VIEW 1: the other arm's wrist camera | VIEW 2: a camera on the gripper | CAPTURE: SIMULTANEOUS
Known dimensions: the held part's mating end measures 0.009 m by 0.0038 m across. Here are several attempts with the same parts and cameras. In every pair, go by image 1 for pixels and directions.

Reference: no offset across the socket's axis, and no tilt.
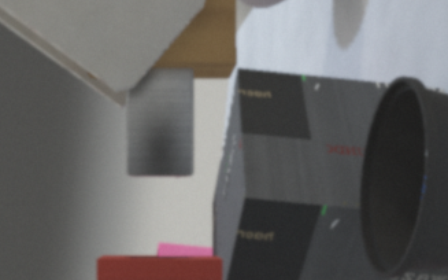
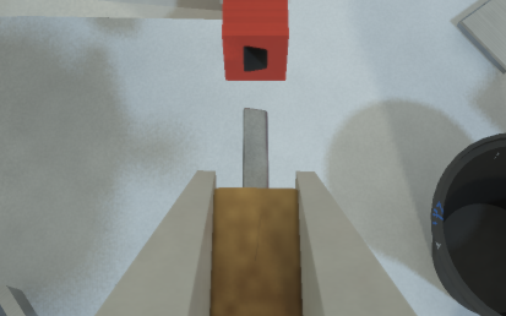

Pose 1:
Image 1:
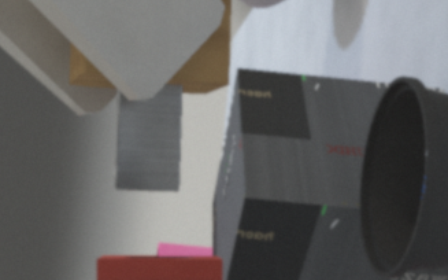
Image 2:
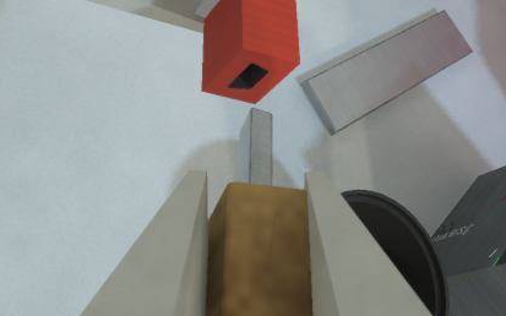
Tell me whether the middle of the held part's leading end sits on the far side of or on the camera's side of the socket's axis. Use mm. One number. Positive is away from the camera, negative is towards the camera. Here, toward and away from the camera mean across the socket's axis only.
0

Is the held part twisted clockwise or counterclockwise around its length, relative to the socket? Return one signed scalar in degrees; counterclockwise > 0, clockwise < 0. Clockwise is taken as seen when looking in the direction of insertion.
15

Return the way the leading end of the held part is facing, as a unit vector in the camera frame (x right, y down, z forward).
[-0.03, 1.00, -0.05]

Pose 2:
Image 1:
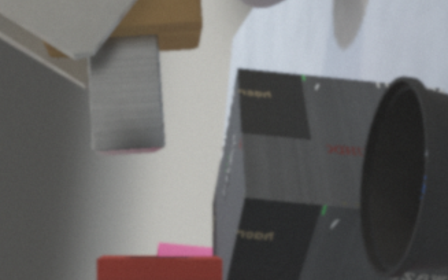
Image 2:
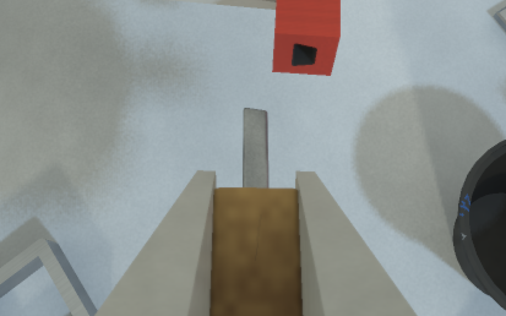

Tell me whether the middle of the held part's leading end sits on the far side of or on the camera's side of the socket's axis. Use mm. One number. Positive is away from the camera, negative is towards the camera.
-7

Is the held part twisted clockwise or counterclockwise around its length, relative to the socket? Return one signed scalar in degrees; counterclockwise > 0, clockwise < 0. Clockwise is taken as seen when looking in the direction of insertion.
0

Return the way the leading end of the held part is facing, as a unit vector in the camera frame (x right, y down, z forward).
[0.07, 0.99, -0.15]

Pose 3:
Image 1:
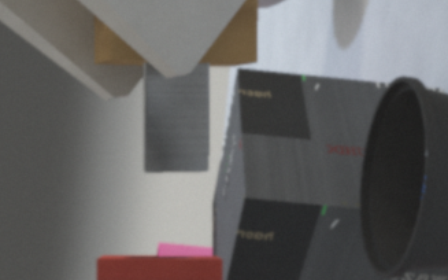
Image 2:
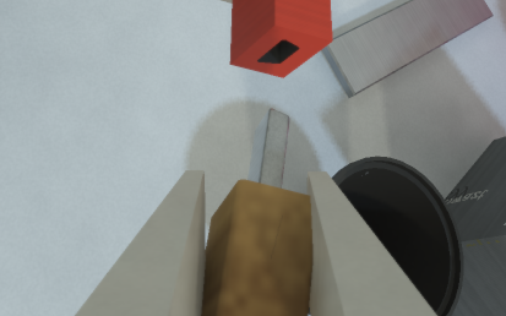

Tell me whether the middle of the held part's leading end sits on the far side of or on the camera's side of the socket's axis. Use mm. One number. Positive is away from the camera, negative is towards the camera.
0

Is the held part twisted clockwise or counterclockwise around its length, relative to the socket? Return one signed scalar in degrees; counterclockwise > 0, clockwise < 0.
13

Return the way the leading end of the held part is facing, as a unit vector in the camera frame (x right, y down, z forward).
[0.00, 1.00, 0.07]

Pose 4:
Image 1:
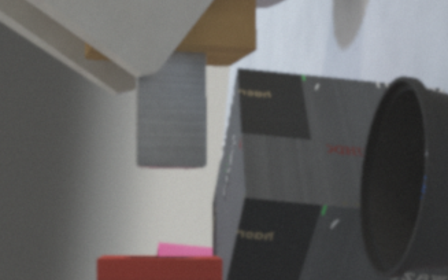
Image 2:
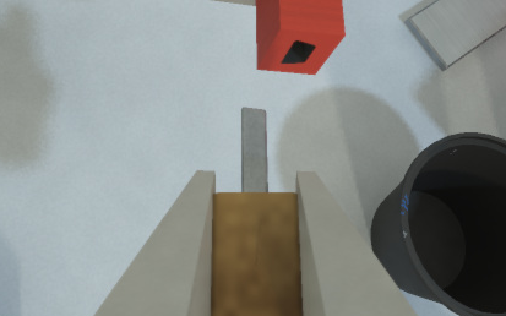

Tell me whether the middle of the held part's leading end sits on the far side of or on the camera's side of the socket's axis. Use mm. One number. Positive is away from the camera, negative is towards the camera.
-8

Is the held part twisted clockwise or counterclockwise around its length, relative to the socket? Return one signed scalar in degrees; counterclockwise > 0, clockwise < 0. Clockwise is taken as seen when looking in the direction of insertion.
14

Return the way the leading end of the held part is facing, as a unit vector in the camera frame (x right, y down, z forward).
[0.00, 1.00, -0.08]

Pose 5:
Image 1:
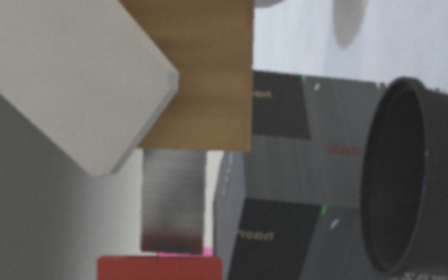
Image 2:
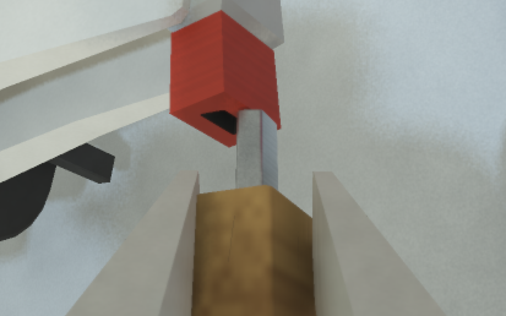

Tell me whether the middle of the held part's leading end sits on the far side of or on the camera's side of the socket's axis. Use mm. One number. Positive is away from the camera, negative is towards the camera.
5

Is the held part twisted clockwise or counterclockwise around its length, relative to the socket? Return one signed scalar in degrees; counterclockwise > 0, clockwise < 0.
-11

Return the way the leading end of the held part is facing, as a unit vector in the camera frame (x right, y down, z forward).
[-0.03, 1.00, 0.01]
